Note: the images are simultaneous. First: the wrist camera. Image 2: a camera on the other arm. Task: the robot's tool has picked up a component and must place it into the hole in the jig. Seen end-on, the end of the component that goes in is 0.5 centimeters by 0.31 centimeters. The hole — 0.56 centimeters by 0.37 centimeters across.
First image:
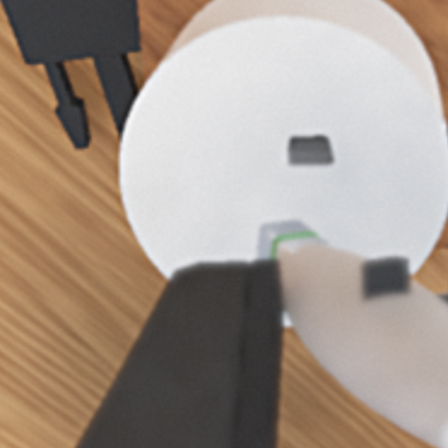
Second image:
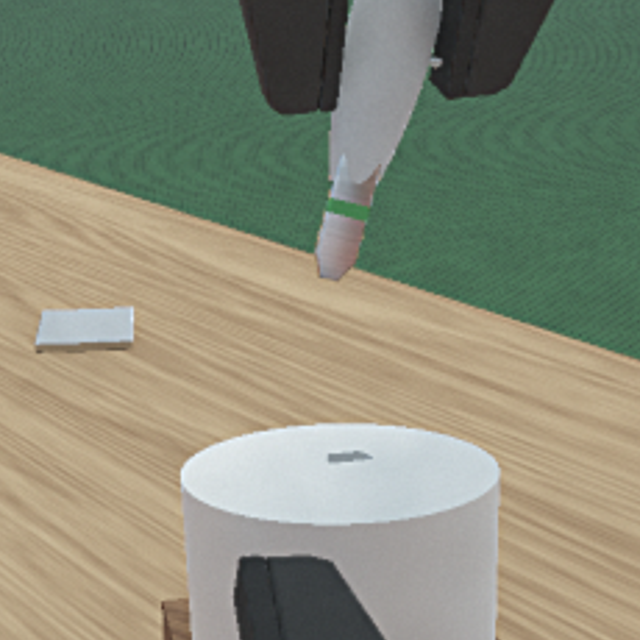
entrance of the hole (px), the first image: [309, 150]
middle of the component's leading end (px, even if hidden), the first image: [275, 231]
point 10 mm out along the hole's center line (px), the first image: [304, 182]
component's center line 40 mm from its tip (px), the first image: [439, 383]
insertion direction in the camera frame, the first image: [-0.02, -0.31, 0.95]
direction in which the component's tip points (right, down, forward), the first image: [-0.34, -0.15, 0.93]
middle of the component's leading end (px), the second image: [326, 279]
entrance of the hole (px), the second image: [347, 456]
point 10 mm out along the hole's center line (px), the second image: [345, 379]
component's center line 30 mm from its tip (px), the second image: [393, 24]
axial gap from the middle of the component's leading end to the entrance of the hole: 22.4 mm
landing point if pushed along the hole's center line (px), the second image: [331, 458]
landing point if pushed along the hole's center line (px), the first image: [291, 151]
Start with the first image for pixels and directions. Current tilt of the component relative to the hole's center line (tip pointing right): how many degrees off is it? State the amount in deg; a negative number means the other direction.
-17
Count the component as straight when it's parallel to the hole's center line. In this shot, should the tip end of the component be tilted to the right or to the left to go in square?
It should be tilted to the right.
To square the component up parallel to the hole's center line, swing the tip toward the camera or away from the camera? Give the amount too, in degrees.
toward, 13°
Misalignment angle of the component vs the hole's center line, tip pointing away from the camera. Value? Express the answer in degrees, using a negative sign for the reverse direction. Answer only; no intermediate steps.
13
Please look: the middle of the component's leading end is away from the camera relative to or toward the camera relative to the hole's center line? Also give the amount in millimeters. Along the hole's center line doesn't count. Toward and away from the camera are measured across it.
away, 0.5 mm
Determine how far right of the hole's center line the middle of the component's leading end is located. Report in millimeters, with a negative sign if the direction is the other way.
-2.0
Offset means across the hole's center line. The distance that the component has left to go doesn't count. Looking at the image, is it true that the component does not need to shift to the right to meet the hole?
No
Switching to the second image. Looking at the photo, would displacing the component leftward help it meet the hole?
No
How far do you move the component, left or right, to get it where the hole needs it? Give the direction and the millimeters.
2.0 mm right
